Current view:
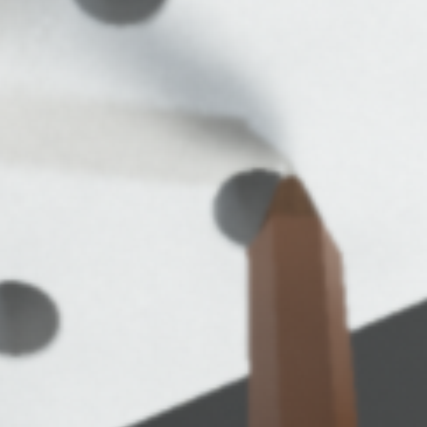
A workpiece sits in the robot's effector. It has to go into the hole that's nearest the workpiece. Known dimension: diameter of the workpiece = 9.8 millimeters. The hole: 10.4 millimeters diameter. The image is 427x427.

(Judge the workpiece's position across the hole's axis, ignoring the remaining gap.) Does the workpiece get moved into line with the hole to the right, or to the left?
left
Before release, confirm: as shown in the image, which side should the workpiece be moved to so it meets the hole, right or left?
Left
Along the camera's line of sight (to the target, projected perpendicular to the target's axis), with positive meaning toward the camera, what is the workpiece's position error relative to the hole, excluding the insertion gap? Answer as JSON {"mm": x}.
{"mm": 6}
